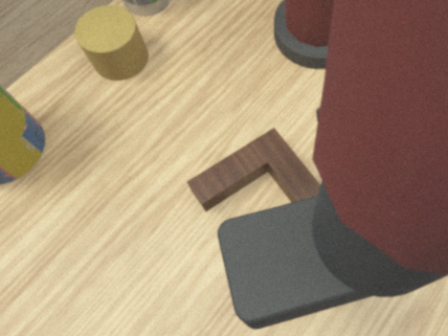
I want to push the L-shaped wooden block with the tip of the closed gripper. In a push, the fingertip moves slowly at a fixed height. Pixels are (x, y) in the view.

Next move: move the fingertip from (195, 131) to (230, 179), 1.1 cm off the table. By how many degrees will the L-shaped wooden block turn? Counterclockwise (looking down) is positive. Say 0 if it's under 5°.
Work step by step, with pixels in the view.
In the view, it goes mostly down.
The center of mass is at (269, 179).
The push's line passes left of the center of mass.
Pushing down, left of the center of mass, turns it counterclockwise.
Answer: 11
